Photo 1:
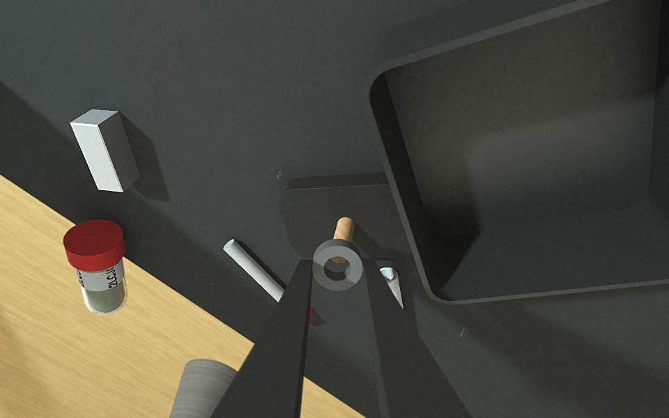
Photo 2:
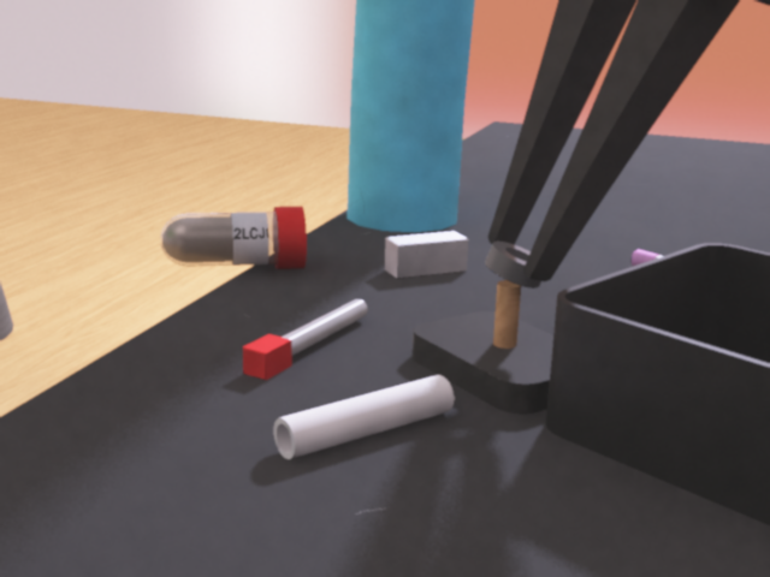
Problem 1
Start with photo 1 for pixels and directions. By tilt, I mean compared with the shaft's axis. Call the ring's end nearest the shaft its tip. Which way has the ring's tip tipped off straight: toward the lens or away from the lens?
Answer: Away from the lens, by 18.6°.

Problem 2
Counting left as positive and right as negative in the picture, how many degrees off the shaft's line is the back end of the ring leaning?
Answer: -6.8°

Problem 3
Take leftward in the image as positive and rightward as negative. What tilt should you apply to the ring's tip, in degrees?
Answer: -6.8°

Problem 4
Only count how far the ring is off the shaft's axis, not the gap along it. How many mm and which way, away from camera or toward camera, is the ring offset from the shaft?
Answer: 0.8 mm toward the camera.
